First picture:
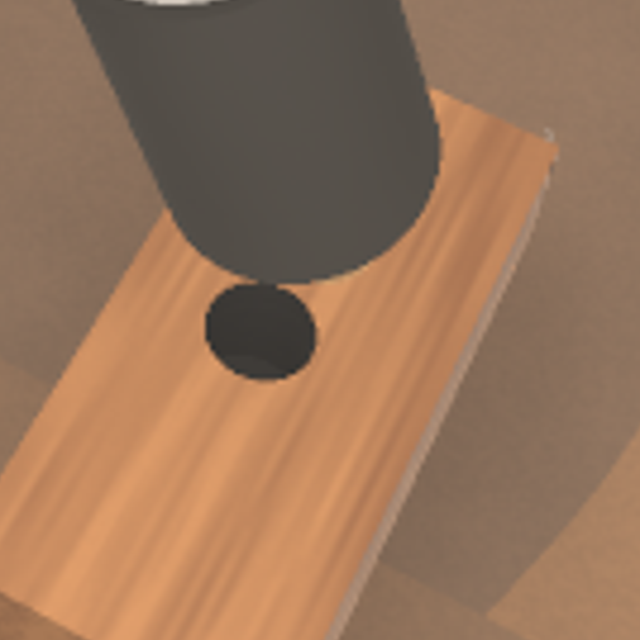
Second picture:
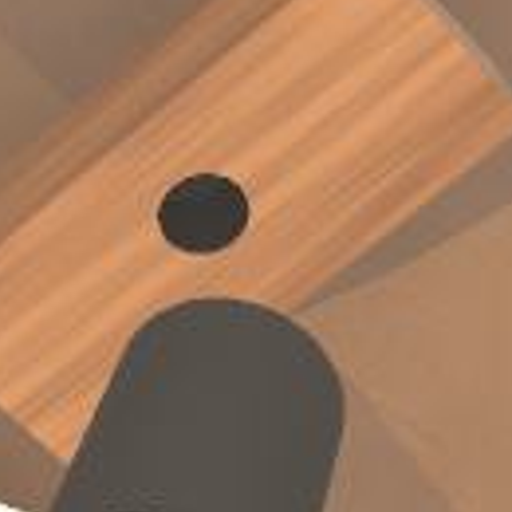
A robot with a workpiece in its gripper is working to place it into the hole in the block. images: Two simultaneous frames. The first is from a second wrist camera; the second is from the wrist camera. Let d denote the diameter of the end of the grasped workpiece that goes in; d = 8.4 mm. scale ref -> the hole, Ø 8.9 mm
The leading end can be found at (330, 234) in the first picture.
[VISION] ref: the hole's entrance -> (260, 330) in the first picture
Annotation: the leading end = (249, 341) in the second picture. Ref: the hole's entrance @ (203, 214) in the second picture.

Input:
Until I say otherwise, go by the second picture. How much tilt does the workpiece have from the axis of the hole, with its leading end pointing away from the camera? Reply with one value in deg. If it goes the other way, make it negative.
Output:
9

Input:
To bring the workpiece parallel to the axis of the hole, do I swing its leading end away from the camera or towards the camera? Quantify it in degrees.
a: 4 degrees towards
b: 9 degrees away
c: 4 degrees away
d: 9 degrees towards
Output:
d

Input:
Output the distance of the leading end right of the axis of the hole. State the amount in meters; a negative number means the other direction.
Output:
0.0005

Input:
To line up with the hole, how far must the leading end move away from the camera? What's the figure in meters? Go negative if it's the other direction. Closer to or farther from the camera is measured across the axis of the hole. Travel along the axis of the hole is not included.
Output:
-0.0038

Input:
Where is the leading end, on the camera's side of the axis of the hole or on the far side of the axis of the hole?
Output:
far side
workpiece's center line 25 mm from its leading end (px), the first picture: (256, 43)
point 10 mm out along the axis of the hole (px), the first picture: (277, 257)
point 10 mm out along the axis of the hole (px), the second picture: (220, 267)
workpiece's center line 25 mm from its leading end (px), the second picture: (196, 491)
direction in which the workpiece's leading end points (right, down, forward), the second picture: [0.26, -0.36, 0.90]
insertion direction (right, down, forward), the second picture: [-0.08, -0.43, 0.90]
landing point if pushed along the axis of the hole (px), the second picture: (219, 245)
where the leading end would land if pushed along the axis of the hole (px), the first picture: (297, 363)

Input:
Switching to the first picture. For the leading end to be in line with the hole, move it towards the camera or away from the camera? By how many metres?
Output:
away, 0.0019 m

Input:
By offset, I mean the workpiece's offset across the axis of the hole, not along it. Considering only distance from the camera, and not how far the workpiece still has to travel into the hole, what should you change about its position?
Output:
Move it farther from the camera
